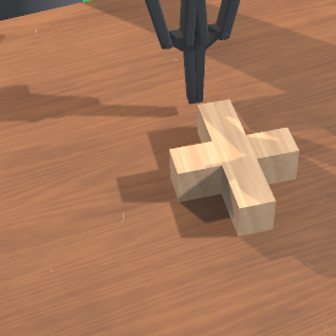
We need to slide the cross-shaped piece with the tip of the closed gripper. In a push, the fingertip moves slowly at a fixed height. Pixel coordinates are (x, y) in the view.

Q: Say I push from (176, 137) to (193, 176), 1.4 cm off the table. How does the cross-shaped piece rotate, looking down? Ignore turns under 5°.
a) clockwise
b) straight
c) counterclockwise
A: c
